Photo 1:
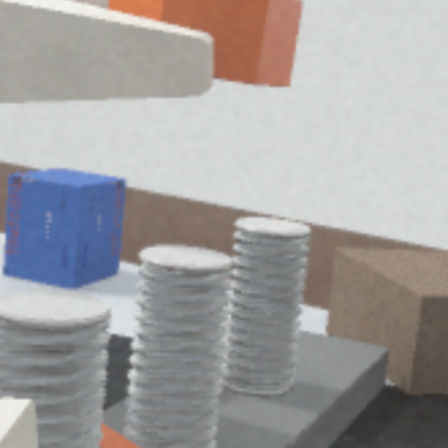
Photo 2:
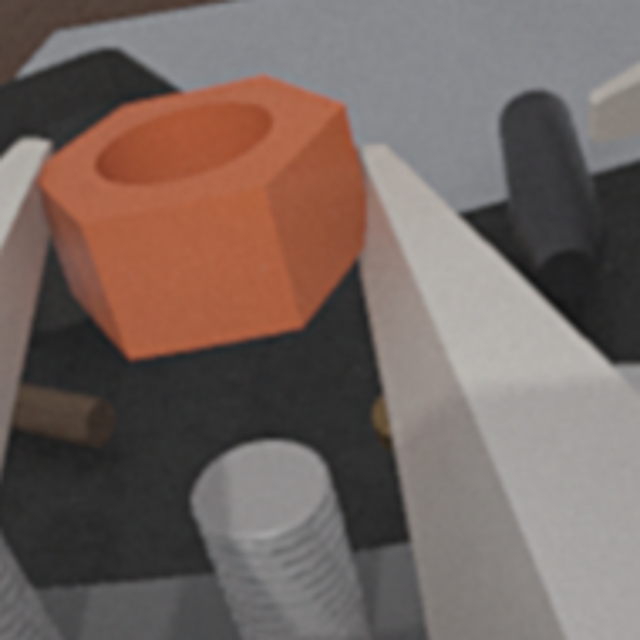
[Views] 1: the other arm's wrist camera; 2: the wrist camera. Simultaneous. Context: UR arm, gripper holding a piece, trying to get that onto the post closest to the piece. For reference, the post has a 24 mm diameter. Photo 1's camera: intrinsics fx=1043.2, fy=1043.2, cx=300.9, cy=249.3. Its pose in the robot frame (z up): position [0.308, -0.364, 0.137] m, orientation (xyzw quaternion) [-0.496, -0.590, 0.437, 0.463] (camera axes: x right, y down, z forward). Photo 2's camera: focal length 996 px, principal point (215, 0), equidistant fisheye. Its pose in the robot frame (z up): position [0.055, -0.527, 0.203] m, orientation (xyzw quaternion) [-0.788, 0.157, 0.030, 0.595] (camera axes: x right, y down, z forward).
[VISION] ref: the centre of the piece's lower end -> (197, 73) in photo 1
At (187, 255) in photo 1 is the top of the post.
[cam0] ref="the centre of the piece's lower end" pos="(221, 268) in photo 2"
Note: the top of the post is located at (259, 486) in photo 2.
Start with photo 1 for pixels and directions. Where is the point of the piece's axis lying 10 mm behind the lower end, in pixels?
(203, 29)
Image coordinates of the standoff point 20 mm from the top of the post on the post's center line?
(194, 174)
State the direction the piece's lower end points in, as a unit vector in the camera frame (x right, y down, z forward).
[-0.16, 0.97, 0.18]
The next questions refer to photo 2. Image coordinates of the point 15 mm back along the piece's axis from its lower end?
(193, 176)
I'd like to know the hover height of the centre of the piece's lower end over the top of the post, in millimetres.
44.4
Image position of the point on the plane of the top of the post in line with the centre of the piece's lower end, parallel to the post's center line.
(284, 481)
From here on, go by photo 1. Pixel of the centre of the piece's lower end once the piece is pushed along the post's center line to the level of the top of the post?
(180, 257)
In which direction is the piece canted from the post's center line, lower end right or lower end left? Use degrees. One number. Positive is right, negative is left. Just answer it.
-3
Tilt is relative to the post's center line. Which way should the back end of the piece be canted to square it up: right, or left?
It should be canted left.
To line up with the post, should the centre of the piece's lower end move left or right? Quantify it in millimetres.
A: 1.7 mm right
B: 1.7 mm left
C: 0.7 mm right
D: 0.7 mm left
A
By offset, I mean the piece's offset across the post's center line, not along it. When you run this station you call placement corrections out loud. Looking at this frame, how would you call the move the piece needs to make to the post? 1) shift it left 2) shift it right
2
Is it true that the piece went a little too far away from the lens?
No
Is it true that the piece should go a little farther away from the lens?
Yes
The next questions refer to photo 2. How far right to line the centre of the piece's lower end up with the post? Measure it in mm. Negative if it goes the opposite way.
-4.1
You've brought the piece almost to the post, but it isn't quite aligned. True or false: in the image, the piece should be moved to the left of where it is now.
True
